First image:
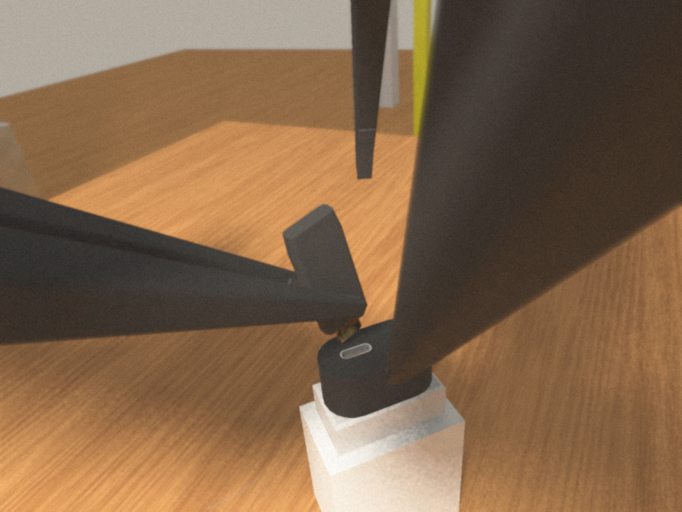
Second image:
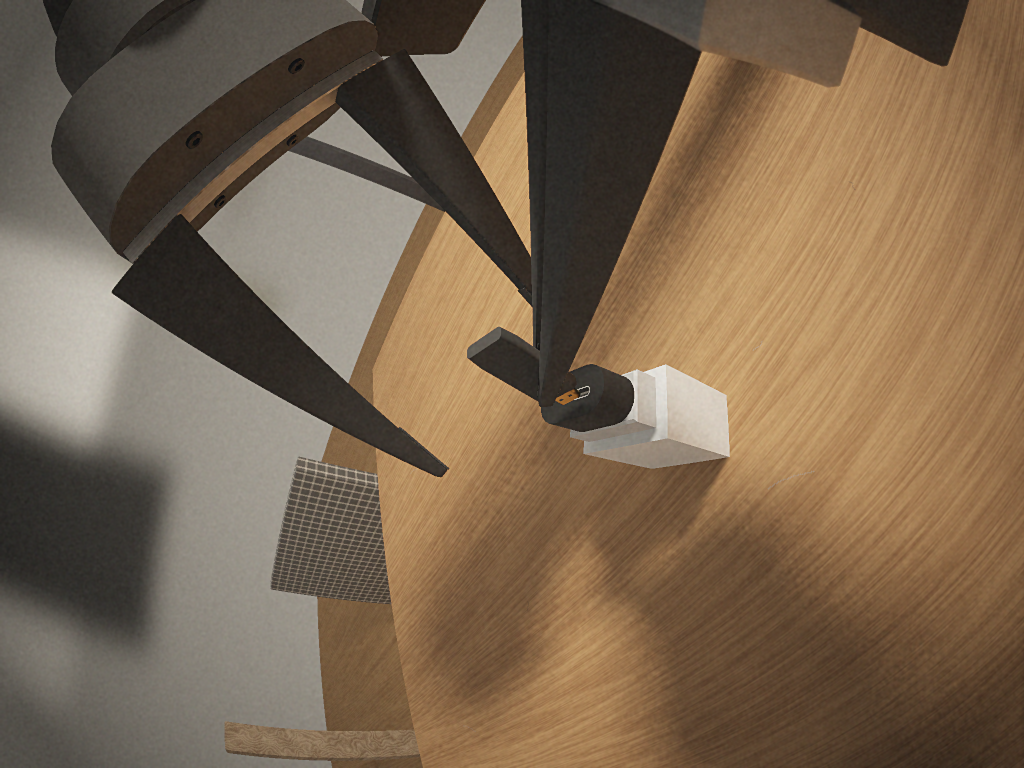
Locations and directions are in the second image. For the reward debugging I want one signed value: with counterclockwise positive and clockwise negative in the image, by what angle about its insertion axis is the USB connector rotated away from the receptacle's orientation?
17°
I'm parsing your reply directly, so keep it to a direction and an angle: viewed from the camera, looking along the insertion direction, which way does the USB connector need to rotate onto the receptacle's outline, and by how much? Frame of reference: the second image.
clockwise 17°
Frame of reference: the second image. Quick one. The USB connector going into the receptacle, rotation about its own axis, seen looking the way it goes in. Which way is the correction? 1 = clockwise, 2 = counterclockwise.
1
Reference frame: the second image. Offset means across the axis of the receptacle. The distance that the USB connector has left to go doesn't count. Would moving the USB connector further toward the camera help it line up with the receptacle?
No
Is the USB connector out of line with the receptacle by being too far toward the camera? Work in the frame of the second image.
Yes
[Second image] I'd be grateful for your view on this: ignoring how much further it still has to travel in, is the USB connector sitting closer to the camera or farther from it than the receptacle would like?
closer
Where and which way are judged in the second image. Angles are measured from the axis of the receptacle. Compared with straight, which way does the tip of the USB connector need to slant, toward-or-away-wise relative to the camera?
Toward the camera
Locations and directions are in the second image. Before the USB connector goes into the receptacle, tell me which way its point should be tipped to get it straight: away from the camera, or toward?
Toward
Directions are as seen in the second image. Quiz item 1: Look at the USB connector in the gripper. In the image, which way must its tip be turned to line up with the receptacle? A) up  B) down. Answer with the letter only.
A
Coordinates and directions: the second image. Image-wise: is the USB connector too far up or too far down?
Too far down
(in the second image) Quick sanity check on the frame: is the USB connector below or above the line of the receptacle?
Below
